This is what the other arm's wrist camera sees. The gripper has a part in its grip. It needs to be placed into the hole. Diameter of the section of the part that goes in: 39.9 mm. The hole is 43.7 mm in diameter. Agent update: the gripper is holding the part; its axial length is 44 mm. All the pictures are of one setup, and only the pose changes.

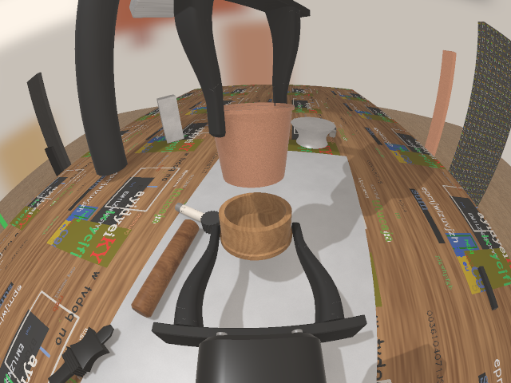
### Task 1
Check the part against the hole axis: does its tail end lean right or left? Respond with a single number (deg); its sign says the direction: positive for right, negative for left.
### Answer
0
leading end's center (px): (253, 174)
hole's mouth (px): (255, 209)
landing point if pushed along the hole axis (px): (255, 209)

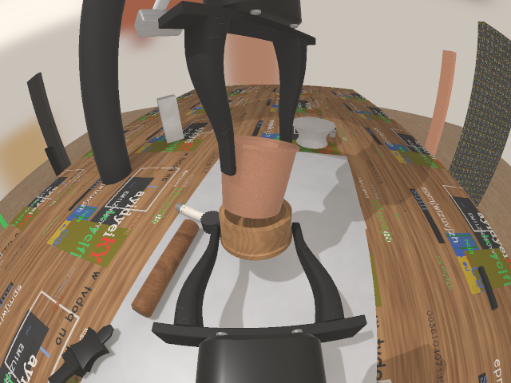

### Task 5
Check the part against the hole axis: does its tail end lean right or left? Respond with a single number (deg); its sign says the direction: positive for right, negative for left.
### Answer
9
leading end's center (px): (251, 205)
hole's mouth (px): (255, 209)
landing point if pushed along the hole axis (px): (251, 211)

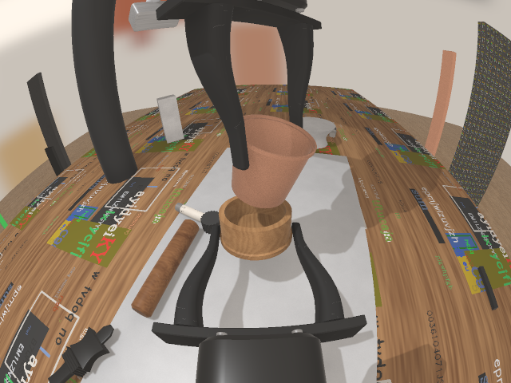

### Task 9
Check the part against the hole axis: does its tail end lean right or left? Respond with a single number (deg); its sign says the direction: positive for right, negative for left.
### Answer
14
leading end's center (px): (259, 187)
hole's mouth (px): (255, 209)
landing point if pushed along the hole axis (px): (259, 203)

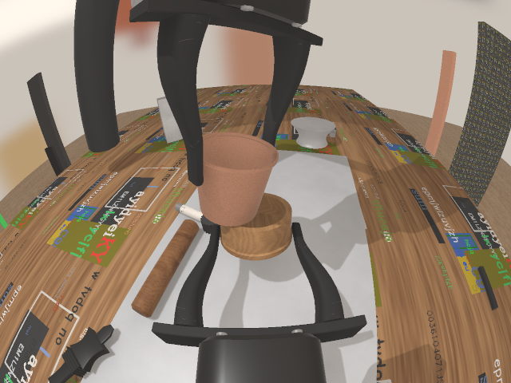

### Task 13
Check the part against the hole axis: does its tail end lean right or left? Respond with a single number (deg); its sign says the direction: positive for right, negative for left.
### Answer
10
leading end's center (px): (228, 205)
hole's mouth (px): (255, 209)
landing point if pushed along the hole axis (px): (229, 211)
